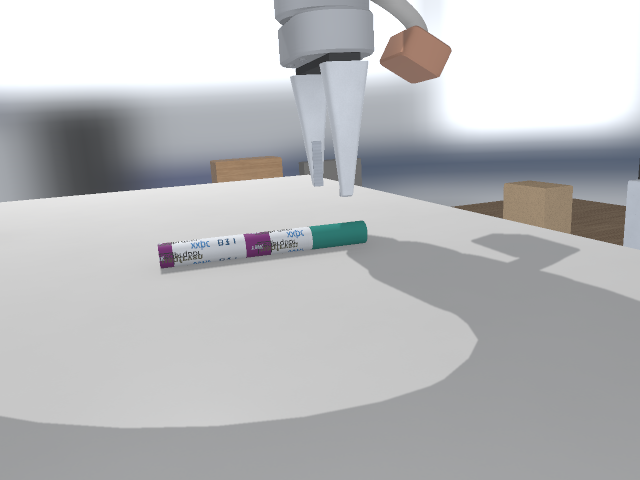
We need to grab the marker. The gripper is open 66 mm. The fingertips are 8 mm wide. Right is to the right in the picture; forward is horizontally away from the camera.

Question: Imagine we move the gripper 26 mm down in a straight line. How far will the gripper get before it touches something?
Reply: About 19 mm
